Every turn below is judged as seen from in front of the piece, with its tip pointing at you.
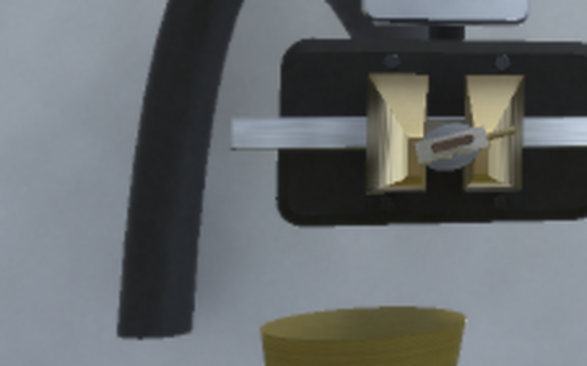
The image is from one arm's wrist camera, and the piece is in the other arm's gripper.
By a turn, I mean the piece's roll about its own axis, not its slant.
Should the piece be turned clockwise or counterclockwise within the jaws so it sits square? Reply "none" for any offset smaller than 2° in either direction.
clockwise
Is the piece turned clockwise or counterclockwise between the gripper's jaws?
counterclockwise
